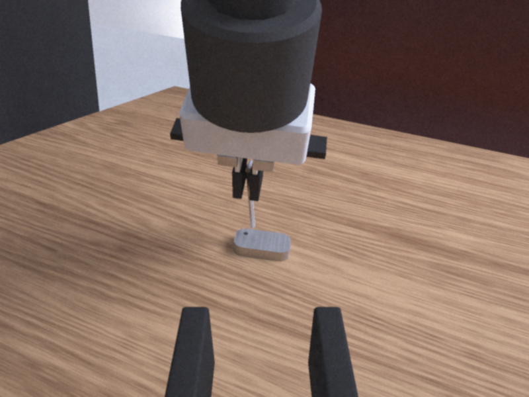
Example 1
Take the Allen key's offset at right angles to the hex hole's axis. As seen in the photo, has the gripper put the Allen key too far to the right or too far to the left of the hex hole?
It has put it too far to the right.
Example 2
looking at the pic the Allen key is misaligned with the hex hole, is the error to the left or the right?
to the right
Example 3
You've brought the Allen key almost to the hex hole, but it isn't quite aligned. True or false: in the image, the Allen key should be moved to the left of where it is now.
True
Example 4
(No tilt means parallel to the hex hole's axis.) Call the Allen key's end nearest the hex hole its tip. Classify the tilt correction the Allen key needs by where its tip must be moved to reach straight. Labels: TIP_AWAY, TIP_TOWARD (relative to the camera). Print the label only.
TIP_AWAY
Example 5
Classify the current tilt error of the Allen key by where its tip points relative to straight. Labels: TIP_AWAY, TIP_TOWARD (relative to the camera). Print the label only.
TIP_TOWARD
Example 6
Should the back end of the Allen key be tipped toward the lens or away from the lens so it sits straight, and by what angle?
Toward the lens, 6°
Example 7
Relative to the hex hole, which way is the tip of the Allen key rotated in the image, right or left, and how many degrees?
Right, 9 degrees
